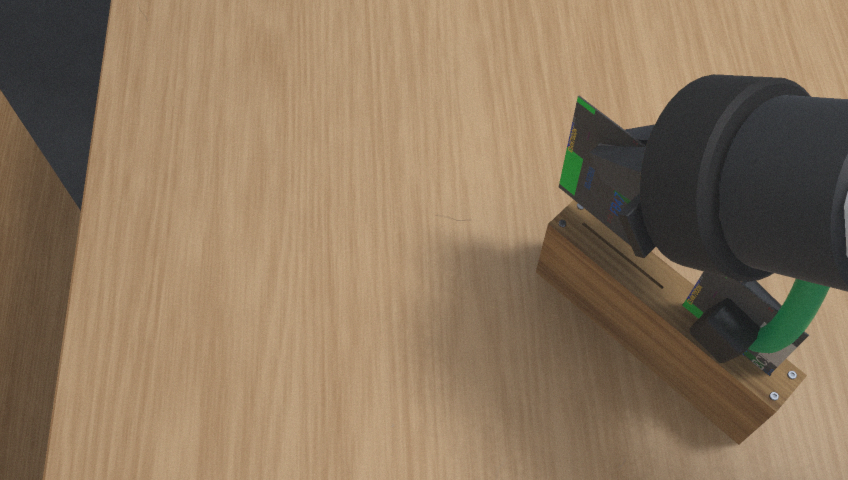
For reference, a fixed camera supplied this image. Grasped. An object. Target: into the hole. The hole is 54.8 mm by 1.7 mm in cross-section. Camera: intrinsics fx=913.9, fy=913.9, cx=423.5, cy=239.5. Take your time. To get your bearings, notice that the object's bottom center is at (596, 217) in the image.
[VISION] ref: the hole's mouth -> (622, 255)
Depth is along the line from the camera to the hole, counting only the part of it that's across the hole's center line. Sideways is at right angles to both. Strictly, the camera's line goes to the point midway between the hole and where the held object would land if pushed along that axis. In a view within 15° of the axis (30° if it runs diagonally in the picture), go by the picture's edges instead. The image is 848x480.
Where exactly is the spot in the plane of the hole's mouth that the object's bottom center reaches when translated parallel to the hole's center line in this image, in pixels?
(594, 223)
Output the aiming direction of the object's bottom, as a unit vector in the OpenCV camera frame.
[0.03, 0.44, 0.90]
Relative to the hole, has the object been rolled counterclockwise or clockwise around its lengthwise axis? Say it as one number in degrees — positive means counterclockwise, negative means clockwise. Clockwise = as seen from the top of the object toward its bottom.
0
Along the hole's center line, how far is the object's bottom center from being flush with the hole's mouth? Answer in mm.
6.2 mm
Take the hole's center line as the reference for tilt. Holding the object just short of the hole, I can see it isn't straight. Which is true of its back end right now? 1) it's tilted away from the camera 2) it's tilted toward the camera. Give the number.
2
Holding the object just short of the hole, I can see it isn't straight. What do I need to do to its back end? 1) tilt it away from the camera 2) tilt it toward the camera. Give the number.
1
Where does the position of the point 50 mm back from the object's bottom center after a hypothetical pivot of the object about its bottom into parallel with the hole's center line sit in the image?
(614, 167)
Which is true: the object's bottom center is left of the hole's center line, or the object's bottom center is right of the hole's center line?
left
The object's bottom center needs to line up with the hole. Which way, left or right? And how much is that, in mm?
right, 19.4 mm
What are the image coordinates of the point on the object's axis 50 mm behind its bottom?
(611, 170)
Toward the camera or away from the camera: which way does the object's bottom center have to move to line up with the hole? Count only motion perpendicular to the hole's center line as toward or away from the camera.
toward
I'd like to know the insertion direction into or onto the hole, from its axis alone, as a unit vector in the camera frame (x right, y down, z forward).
[0.00, 0.47, 0.88]
